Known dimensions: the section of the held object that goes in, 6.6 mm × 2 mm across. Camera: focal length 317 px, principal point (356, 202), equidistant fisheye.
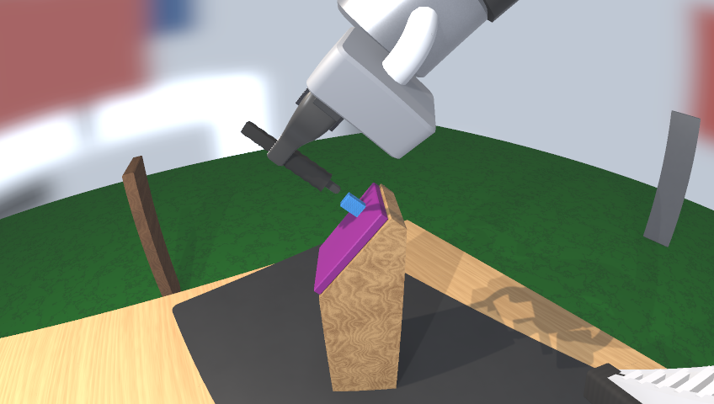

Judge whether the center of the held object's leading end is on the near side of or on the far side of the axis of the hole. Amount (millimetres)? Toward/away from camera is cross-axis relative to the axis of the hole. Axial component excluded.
Hard to tell from this view: probably between 10 mm to the near side and 4 mm to the far side. A closer look or another angle would help.

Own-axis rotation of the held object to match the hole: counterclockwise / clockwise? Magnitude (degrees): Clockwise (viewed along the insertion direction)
Unclear from this view: probably between 38° clockwise and 13° counterclockwise. I'd look again from closer, or from another side.

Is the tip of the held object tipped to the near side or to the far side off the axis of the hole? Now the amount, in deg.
0°

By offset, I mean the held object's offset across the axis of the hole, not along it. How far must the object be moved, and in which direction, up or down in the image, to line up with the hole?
2 mm down

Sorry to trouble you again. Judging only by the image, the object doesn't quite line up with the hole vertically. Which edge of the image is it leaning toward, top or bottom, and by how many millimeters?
Top, 2 mm

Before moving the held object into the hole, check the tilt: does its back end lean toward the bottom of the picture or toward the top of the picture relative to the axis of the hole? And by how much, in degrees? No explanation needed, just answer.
0°

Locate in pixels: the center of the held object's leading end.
(339, 191)

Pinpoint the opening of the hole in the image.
(344, 198)

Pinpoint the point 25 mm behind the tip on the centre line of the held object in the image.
(310, 172)

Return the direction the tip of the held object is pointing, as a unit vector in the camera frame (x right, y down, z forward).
[0.79, 0.55, 0.27]

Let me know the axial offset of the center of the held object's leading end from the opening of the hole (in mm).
7 mm

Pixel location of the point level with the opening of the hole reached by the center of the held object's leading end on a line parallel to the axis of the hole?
(347, 197)
